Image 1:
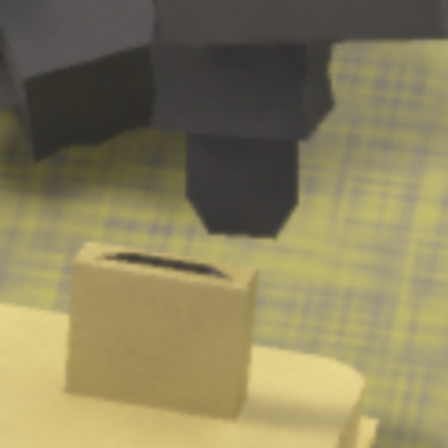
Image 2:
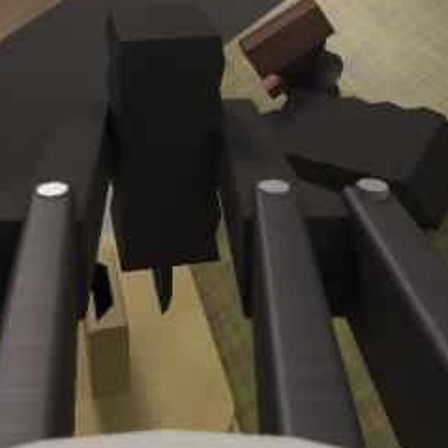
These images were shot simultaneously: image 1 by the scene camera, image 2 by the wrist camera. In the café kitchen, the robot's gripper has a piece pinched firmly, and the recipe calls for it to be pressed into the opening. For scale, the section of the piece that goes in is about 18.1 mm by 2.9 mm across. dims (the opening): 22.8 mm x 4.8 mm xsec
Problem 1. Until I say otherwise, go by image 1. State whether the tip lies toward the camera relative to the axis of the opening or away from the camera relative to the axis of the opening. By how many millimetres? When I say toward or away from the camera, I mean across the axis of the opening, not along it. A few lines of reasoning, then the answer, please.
Image 1: tip at (243, 235), opening at (167, 263)
Image 2: tip at (161, 299), opening at (101, 286)
Let g be the gap along the axis, d the offset away from image 1's camera, and s the offset to the right in image 1
s ≈ 11.5 mm
In image 1 it looks 5.6 mm out along the axis: 0.94 g + 0.34 d = 5.6
In image 2 it looks 14.5 mm across the axis (right is positive): 0.97 d + 0.26 s = 14.5
Solving: g = 1.7 mm, d = 11.9 mm
Final answer: away, 11.9 mm

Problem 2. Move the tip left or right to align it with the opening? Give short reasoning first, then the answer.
Tip at (243, 235), opening at (167, 263)
Gap along the axis ≈ 1.7 mm
Pushed straight in, it lands at (242, 245)
Its miss has a component of 73.5 px right
Scale that way ≈ 6.39 px/mm
Offset = 73.5 / 6.39 = 11.5 mm
Final answer: left

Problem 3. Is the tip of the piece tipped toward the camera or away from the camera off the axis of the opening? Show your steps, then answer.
Tip at (243, 235)
20 mm back along its center line: (243, 110)
If it were straight, that would be at (255, 112)
The difference has a component of 1.7 px away from the camera
At about 1.9 px/mm, that's 1.7 / 1.9 = 0.9 mm
Its tail end leans asin(0.9 / 20) = 3° that way, so its tip points toward the camera
Final answer: toward

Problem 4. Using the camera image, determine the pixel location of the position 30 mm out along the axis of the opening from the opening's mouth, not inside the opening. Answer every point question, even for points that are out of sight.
(182, 73)

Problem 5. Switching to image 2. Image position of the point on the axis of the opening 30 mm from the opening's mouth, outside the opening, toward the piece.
(95, 188)

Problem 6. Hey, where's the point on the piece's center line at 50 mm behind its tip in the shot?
(161, 113)

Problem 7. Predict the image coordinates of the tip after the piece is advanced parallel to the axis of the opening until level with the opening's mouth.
(161, 304)

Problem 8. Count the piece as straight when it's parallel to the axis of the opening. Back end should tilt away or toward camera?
toward

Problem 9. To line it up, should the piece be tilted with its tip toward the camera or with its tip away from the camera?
Tilt it 6° with its tip away from the camera.

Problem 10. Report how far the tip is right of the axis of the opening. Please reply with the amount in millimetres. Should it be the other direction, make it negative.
15.0

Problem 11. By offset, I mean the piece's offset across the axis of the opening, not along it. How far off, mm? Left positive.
-15.0 mm
